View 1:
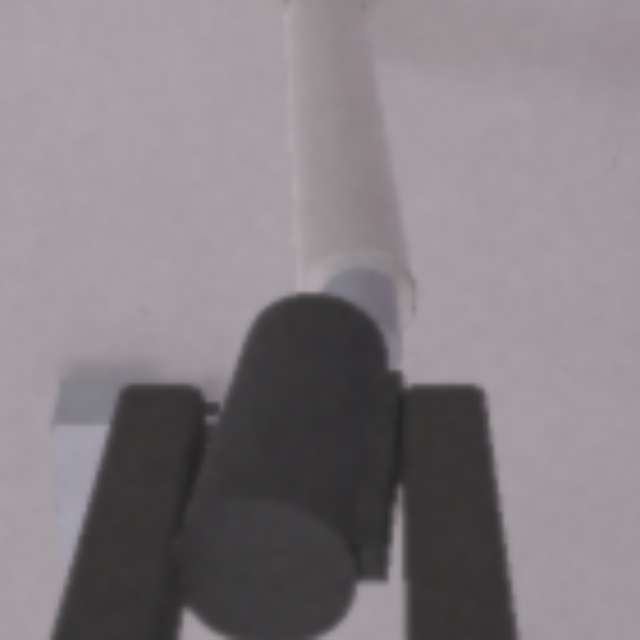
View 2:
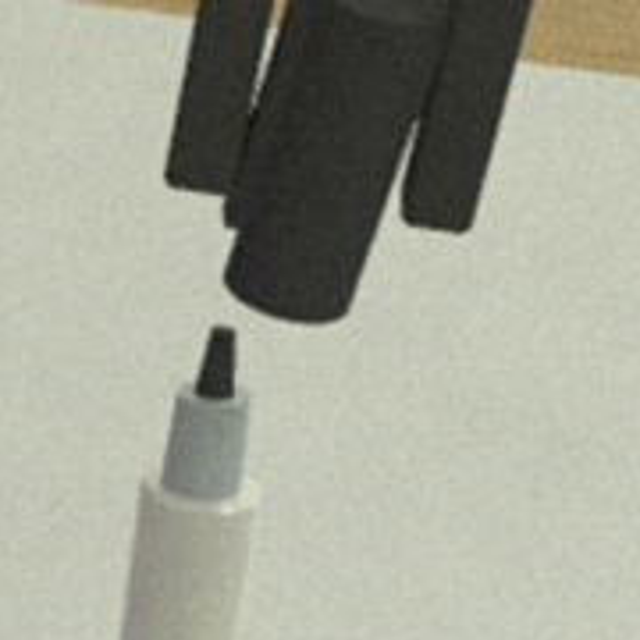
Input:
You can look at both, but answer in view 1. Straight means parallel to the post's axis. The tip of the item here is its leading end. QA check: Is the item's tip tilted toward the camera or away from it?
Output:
The tip is tilted 5° away from the camera.

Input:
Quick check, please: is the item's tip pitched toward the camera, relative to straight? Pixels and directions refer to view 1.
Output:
No

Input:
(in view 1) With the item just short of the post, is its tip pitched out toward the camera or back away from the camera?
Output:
Back away from the camera

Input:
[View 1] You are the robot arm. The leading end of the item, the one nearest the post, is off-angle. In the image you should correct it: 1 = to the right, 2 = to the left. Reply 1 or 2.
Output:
2

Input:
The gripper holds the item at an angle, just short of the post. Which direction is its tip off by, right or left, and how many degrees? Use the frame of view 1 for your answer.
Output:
Right, 9 degrees

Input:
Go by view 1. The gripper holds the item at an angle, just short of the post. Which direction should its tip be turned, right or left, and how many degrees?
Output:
Left, 9 degrees

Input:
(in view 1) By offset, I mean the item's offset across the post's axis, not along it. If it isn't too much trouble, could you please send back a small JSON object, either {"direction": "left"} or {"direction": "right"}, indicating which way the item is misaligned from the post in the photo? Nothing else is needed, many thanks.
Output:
{"direction": "left"}

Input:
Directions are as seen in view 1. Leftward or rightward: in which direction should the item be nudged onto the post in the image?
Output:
Rightward

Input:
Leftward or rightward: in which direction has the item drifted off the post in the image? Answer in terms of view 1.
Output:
Leftward

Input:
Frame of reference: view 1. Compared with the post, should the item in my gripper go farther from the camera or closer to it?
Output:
It should go farther from the camera.
